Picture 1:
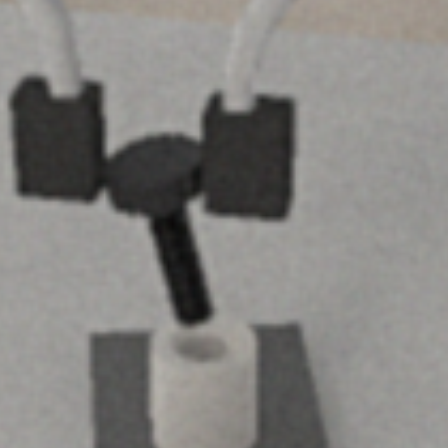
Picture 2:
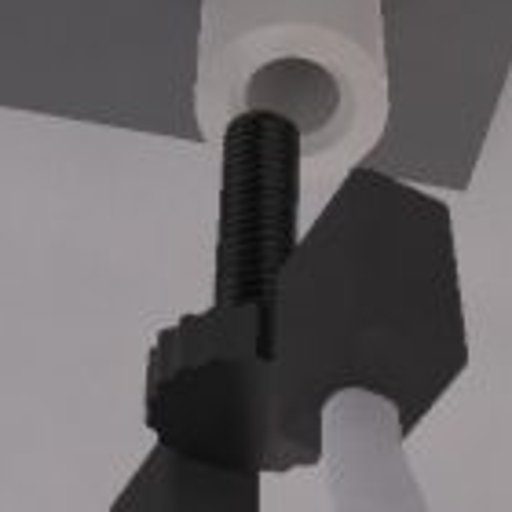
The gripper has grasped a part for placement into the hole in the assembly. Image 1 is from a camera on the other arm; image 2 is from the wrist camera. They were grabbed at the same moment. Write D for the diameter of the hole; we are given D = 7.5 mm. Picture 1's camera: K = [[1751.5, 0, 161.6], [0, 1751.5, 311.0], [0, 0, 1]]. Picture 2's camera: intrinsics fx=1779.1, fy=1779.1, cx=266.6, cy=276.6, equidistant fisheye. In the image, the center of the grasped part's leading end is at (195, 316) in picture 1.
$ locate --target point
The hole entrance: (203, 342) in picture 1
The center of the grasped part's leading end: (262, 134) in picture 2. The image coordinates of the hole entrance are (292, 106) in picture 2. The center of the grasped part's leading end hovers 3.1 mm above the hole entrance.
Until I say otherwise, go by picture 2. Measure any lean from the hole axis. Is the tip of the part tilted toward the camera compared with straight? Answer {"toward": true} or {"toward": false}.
{"toward": true}
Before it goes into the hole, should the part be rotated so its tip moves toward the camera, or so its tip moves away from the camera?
It should be rotated so its tip moves away from the camera.
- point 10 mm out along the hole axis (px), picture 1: (203, 282)
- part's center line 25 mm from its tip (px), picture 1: (153, 167)
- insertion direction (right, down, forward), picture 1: [0.02, 0.84, 0.54]
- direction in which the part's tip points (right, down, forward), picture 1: [0.23, 0.80, 0.56]
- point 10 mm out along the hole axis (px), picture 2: (292, 181)
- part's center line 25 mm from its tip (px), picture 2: (250, 405)
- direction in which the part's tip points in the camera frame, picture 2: [0.03, -0.78, 0.62]
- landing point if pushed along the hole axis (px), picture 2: (262, 111)
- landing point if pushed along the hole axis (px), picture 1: (195, 334)
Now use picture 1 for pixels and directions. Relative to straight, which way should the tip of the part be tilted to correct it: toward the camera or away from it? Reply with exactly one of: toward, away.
toward
